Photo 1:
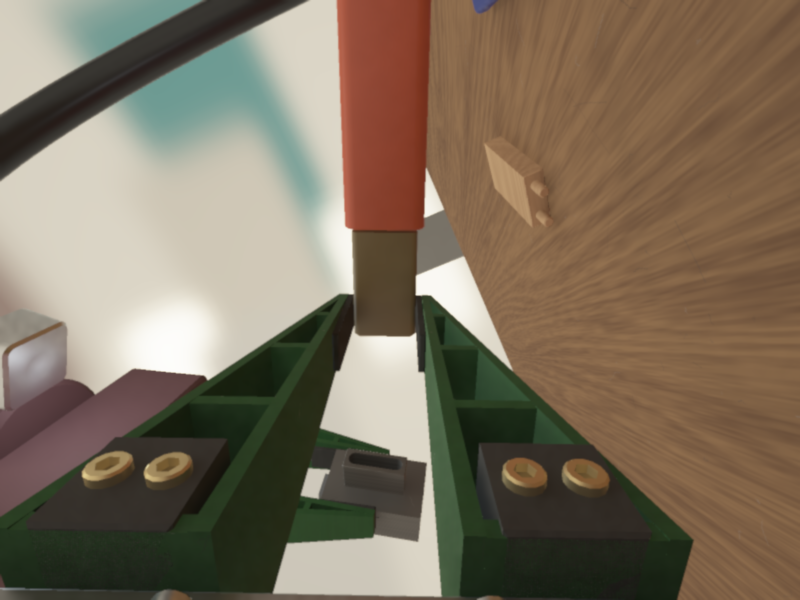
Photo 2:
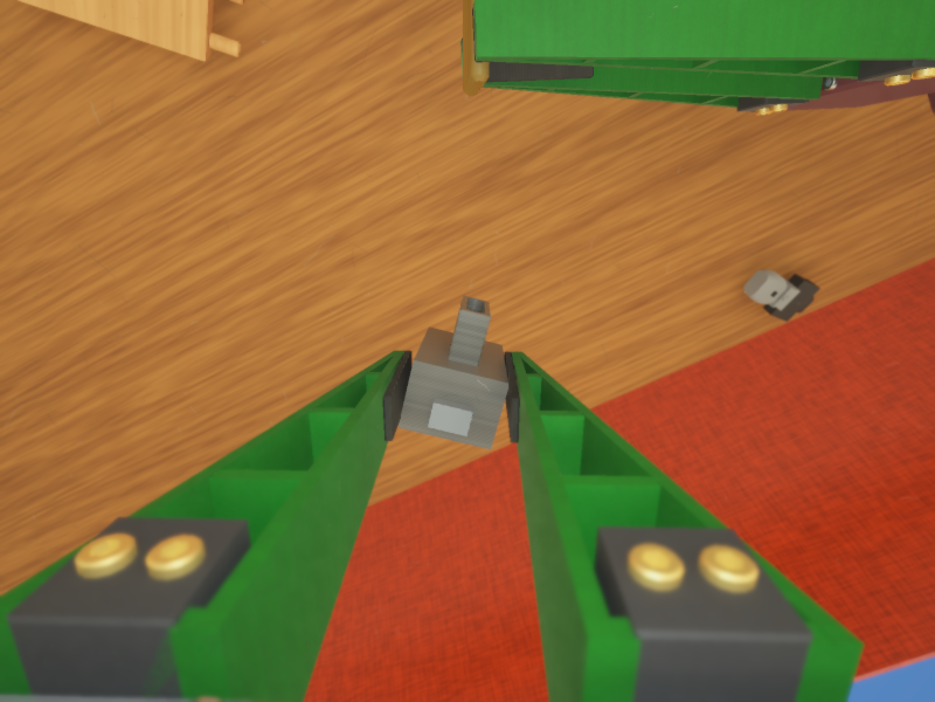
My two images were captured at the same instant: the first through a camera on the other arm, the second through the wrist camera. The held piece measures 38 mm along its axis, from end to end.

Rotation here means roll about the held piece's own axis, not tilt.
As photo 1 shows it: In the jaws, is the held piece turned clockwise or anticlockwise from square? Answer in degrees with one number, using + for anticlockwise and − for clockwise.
0
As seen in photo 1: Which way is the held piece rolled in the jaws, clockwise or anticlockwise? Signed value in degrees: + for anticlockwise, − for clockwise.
0
